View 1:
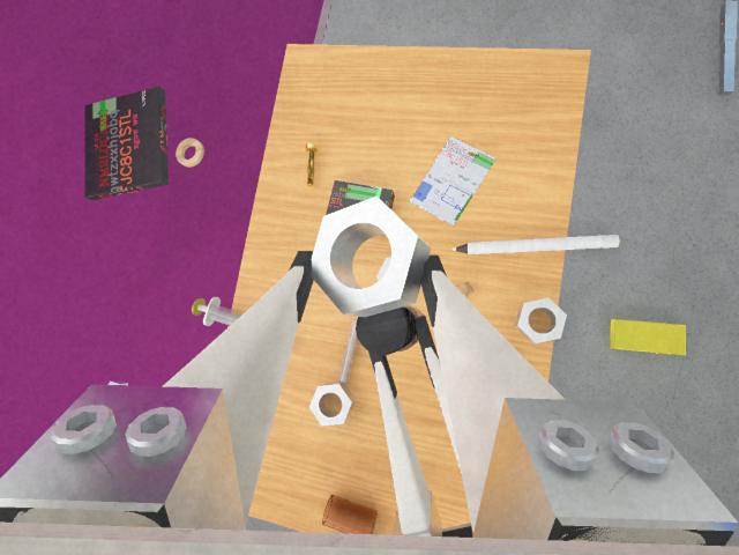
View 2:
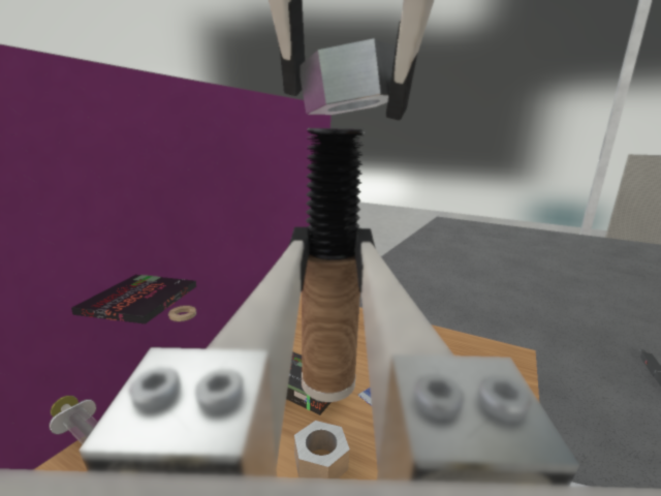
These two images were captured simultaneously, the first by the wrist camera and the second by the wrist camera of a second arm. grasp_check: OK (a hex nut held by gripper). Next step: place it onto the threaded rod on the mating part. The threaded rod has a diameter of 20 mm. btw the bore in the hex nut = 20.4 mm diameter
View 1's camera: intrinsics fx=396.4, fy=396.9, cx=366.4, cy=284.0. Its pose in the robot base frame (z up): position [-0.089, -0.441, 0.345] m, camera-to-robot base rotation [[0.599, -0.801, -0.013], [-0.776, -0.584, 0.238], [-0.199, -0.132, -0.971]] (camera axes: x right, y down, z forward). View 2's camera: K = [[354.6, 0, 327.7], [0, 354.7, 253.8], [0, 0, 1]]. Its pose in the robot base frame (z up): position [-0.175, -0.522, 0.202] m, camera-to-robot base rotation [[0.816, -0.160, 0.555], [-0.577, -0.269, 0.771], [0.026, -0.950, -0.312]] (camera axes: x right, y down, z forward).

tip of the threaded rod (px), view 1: (381, 327)
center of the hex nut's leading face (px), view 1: (379, 264)
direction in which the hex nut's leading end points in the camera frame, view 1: [0.38, 0.12, 0.92]
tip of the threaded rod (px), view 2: (335, 128)
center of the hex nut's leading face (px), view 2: (353, 105)
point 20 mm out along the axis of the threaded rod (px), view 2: (337, 61)
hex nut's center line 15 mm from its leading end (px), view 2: (347, 63)
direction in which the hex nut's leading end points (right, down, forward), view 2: [0.16, 0.95, 0.26]
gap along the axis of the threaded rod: 8.0 mm
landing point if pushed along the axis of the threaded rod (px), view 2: (352, 128)
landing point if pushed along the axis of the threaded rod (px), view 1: (383, 268)

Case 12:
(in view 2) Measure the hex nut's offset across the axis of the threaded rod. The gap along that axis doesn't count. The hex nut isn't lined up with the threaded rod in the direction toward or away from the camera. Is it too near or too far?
Too far

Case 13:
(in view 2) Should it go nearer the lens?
Yes

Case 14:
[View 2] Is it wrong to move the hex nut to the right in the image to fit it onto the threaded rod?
Yes

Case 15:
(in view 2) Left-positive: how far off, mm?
-6.1 mm

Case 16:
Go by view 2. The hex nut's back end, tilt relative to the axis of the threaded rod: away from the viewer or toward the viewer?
away

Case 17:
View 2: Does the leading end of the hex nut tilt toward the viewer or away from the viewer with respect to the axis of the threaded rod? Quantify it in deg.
toward, 5.0 degrees

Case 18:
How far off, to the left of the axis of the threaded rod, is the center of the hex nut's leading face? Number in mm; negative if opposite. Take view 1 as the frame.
-0.6
